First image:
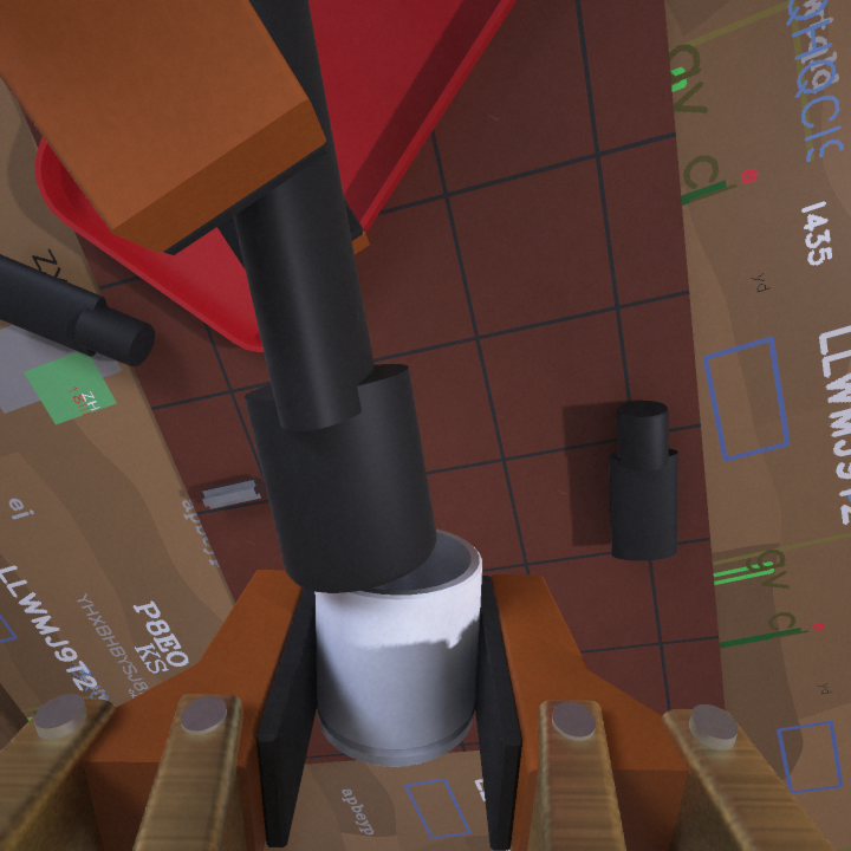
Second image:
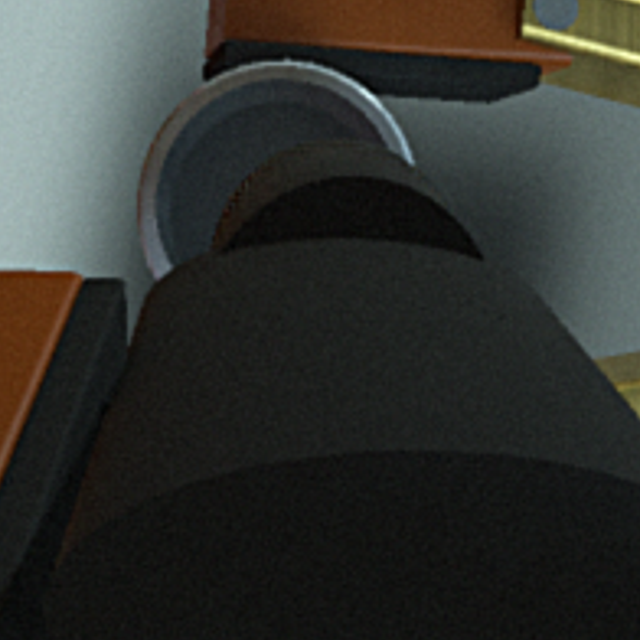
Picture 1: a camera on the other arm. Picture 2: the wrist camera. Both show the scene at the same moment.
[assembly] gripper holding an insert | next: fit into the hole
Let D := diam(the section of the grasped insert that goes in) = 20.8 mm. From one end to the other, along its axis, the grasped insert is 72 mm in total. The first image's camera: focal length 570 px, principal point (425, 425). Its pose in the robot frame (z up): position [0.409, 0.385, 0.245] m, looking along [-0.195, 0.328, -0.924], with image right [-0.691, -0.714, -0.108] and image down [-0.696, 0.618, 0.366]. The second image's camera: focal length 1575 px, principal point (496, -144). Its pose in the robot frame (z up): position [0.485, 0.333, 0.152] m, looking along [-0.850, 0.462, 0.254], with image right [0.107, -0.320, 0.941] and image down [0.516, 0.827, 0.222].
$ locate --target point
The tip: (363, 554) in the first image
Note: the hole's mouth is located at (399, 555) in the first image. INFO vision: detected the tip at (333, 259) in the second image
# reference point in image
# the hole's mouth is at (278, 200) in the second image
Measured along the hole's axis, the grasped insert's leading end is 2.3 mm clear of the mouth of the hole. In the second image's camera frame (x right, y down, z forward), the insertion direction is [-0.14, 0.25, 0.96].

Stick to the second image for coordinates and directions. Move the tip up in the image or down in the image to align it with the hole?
Up
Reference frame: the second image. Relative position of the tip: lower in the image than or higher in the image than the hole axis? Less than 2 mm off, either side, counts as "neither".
Lower
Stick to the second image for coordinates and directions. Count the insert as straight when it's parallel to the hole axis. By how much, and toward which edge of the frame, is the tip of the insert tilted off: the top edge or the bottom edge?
11° toward the top edge
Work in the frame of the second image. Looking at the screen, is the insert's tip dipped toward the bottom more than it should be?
No
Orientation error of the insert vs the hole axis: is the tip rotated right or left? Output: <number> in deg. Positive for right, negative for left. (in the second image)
-1
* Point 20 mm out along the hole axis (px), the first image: (401, 420)
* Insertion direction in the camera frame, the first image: [-0.03, 0.98, 0.21]
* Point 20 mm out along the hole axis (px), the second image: (280, 190)
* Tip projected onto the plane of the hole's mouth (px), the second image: (332, 259)
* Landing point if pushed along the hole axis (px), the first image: (363, 569)
